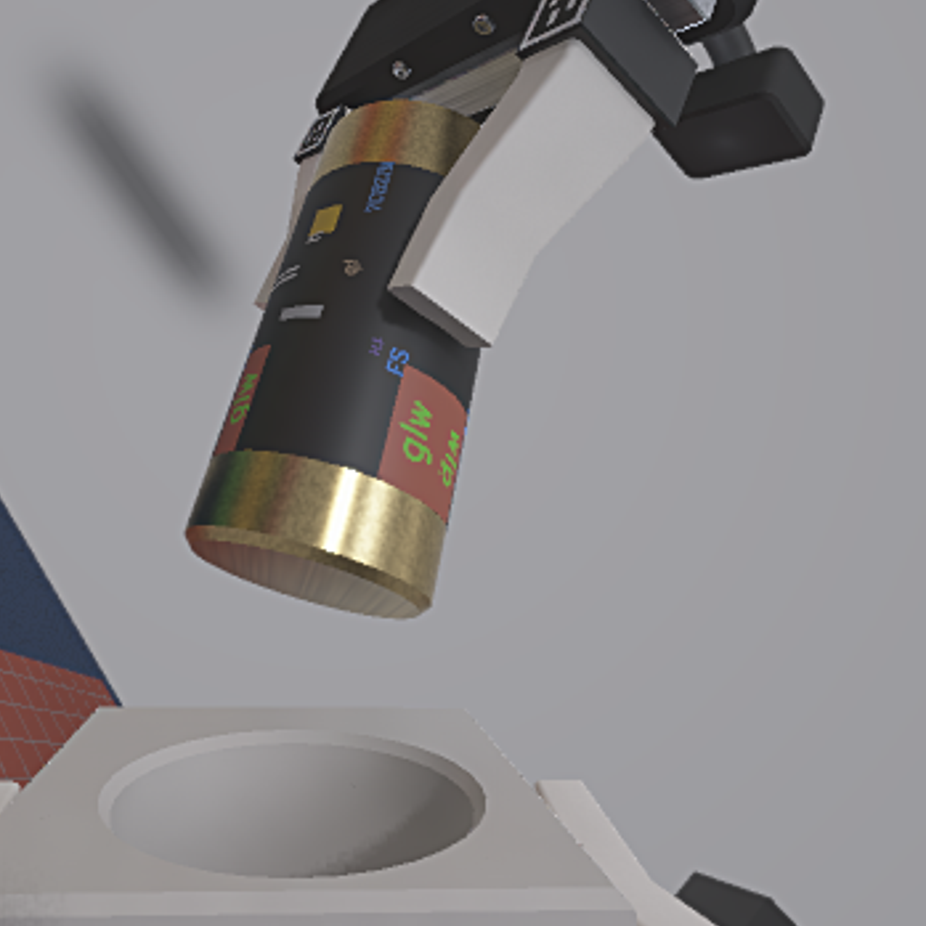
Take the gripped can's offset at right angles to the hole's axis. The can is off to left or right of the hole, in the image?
Right
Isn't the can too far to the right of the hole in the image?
Yes
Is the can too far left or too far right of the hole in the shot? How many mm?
Right, 1 mm
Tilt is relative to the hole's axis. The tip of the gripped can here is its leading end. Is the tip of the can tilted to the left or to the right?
The tip is tilted to the left.
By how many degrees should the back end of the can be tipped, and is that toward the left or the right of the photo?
14.9°, toward the left.
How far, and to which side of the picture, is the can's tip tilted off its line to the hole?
14.9° to the left
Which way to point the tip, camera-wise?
Away from the camera.
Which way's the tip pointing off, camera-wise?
Toward the camera.
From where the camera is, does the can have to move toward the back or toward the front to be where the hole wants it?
front
